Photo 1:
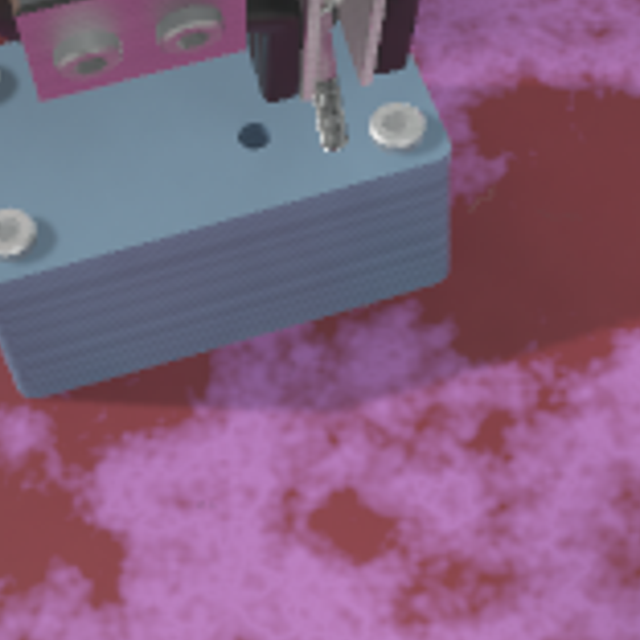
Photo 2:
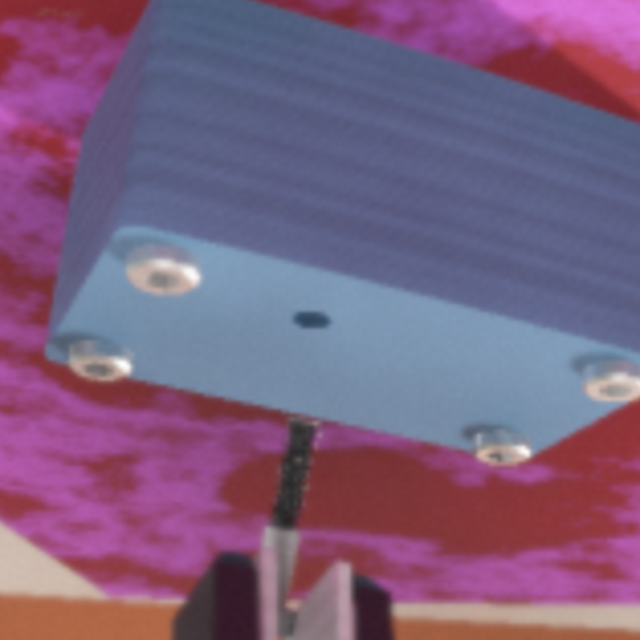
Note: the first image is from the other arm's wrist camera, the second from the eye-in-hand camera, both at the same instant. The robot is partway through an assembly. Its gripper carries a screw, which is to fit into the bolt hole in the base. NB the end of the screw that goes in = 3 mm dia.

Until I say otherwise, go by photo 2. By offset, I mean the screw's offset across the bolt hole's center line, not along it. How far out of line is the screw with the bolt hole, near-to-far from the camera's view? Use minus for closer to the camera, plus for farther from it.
-17.5 mm
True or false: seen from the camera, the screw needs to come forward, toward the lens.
False
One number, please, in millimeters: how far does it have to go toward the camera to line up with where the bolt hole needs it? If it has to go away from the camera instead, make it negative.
-17.5 mm
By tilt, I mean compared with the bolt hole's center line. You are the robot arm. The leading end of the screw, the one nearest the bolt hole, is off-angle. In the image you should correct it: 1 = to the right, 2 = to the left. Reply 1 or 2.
2
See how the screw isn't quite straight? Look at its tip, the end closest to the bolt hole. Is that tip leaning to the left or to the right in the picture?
Right
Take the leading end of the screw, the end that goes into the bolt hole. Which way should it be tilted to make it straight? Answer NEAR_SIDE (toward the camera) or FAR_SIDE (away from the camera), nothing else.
FAR_SIDE
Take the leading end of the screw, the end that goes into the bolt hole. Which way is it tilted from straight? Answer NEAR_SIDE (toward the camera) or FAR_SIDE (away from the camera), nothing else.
NEAR_SIDE
